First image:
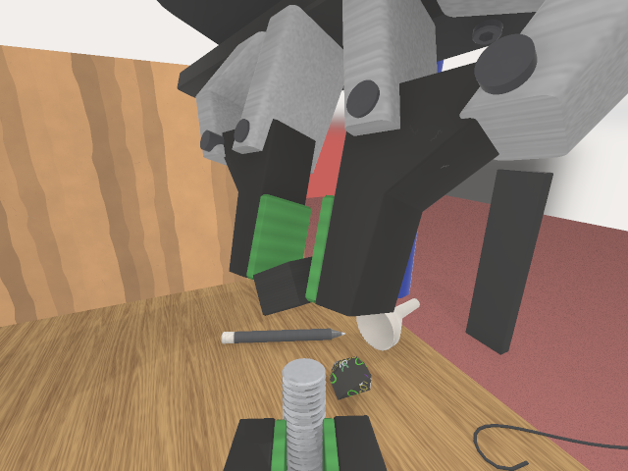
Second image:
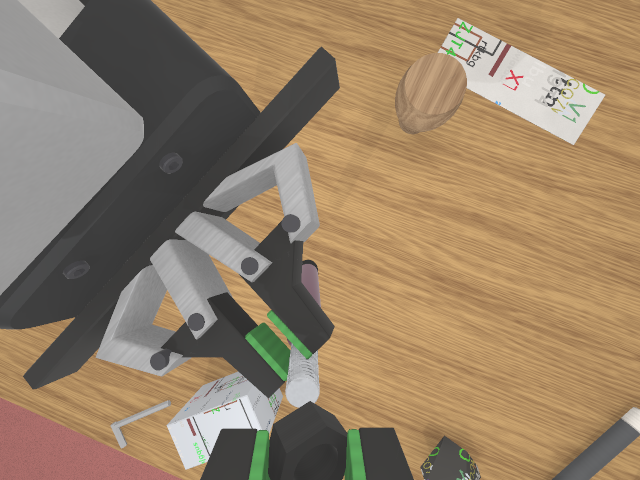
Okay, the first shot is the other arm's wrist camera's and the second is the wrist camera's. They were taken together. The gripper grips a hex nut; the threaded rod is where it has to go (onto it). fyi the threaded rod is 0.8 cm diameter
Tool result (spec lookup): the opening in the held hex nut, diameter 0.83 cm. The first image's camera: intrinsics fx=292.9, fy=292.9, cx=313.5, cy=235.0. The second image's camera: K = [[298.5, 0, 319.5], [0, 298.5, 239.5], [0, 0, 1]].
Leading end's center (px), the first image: [303, 303]
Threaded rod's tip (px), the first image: [303, 369]
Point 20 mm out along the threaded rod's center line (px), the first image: [303, 260]
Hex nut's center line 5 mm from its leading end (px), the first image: [295, 275]
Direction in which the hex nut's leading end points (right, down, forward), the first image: [0.28, 0.94, -0.19]
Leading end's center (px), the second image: [300, 436]
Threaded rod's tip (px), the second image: [302, 393]
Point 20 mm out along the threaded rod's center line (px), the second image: [298, 474]
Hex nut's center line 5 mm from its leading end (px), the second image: [312, 458]
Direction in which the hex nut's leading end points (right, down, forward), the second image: [-0.46, -0.17, 0.87]
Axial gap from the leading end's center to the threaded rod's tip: 12 mm
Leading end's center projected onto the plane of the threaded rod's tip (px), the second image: [302, 393]
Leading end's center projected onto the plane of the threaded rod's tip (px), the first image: [303, 369]
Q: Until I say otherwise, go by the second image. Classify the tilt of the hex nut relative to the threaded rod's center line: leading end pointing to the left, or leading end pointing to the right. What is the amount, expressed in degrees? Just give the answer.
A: 26° left
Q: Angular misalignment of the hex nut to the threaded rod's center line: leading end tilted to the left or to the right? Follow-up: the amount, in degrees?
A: 26° left
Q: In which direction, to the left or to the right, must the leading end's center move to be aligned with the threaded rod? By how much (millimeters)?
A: 0 mm
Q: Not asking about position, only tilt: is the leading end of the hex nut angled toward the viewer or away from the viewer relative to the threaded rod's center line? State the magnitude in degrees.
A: 1° toward
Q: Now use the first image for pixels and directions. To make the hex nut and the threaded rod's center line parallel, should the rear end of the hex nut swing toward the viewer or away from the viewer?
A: Toward
